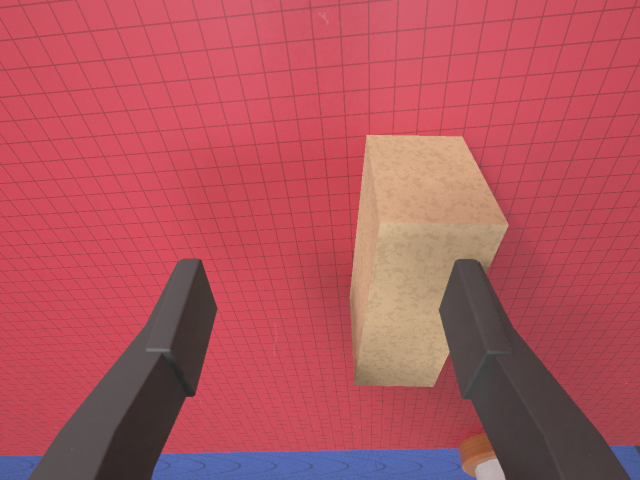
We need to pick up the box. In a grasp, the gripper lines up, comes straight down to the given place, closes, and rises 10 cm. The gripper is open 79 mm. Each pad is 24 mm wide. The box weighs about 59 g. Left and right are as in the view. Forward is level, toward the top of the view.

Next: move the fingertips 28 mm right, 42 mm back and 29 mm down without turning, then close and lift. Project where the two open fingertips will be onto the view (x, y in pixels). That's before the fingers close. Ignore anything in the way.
[302, 296] and [472, 297]

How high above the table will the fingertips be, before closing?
34 mm

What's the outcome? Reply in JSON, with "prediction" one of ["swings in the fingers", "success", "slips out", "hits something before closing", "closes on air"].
{"prediction": "success"}
